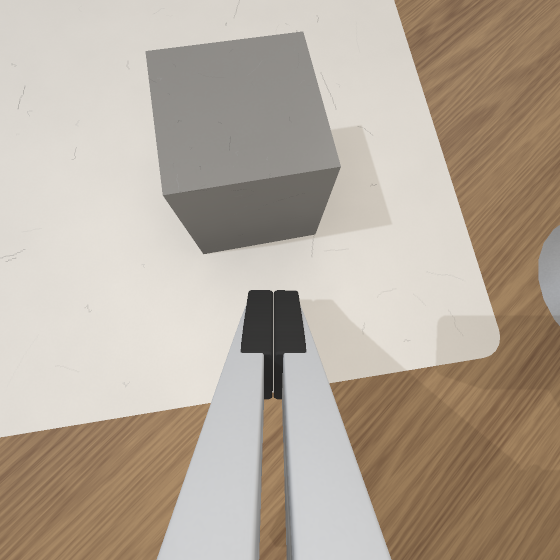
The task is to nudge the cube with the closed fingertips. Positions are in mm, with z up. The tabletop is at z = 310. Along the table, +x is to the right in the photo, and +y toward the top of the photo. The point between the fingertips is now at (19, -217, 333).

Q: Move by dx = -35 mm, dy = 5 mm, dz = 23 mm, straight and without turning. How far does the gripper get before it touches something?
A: All the way

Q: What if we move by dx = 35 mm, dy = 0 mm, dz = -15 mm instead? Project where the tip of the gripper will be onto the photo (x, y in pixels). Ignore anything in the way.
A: (354, 315)

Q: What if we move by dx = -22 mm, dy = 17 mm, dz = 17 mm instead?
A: (206, 251)

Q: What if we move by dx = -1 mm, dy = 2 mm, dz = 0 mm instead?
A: (269, 303)

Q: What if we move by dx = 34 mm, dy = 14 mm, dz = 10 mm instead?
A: (369, 268)

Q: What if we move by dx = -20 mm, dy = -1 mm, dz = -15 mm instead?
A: (226, 316)

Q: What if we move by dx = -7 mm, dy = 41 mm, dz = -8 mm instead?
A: (256, 218)
